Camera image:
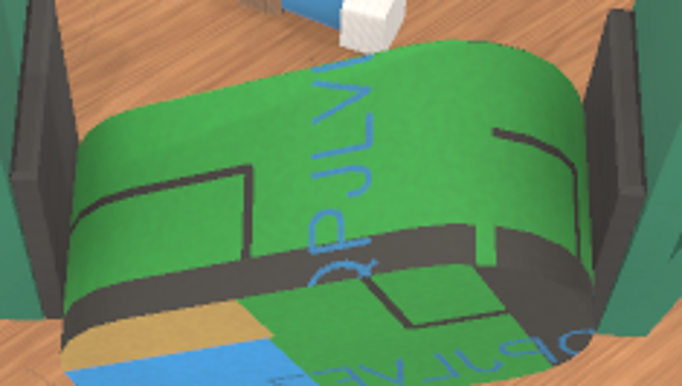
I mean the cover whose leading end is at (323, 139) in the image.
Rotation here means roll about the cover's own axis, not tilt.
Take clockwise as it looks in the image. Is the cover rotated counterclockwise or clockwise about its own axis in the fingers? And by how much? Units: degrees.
Counterclockwise, 25°

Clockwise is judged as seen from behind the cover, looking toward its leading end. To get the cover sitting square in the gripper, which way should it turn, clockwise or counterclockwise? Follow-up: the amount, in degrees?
Clockwise, 25°
